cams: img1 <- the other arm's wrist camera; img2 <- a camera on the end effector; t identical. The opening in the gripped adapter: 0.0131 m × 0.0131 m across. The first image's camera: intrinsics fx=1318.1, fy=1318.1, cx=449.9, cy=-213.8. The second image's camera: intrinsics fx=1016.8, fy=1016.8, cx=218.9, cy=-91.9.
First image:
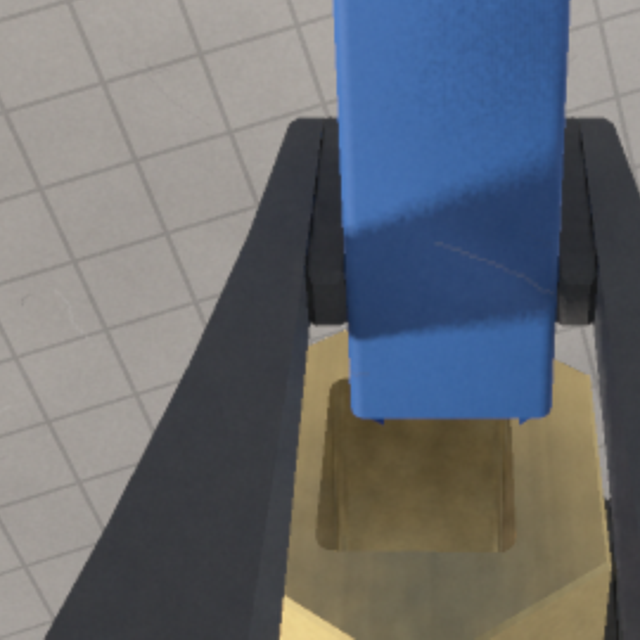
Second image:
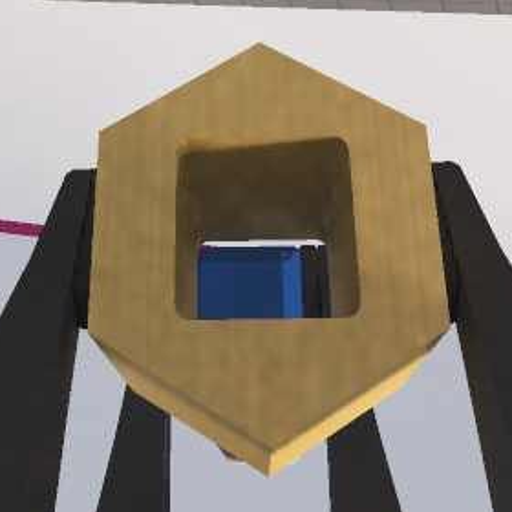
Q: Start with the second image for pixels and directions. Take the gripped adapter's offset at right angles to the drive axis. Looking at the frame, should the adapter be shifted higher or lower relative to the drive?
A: Higher
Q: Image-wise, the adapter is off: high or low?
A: Low
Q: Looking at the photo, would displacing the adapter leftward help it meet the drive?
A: Yes
